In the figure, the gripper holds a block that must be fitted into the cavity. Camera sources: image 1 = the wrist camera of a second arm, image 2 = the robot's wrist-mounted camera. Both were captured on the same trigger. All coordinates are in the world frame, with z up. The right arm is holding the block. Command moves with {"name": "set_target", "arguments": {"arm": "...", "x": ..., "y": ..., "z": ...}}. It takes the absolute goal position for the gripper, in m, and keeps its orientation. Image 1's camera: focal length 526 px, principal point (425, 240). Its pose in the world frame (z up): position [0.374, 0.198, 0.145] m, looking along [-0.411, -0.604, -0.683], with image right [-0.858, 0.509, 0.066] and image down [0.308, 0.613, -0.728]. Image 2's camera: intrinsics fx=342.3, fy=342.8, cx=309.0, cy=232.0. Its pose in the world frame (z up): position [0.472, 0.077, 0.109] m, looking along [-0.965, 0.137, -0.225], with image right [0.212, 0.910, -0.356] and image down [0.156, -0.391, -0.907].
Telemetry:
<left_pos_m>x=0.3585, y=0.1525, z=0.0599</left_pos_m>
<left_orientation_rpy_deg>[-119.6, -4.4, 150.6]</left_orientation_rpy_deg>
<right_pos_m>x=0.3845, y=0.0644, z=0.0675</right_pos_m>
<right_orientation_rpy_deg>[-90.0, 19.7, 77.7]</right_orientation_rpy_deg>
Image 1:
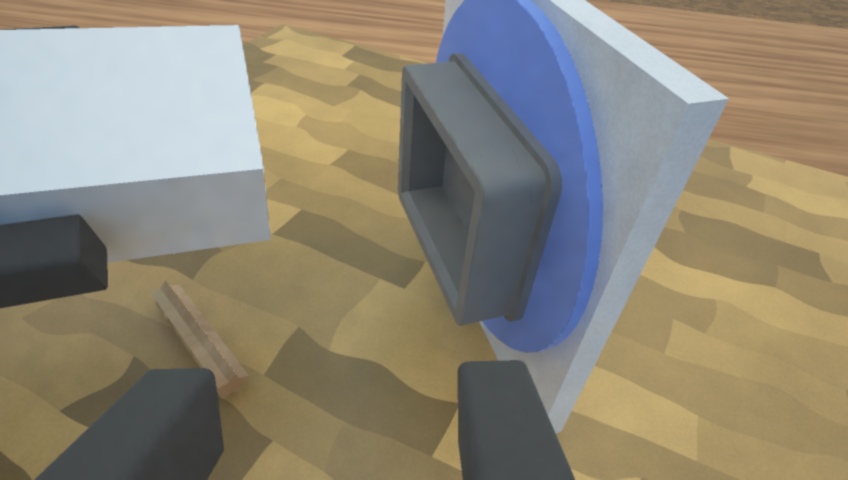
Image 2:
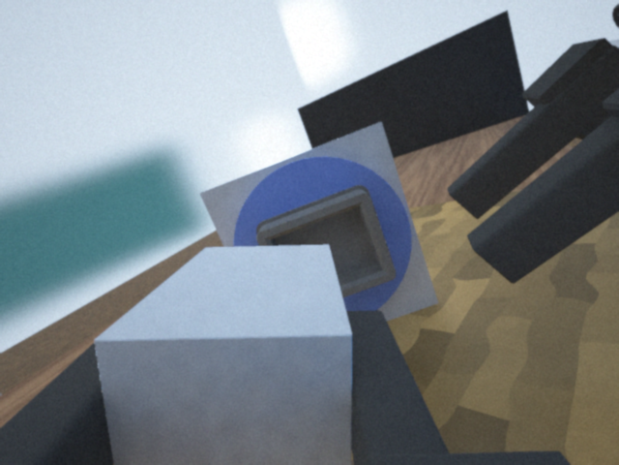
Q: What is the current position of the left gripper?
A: x=0.3585, y=0.1525, z=0.0599

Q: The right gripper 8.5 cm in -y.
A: {"name": "set_target", "arguments": {"arm": "right", "x": 0.3845, "y": -0.0206, "z": 0.0675}}
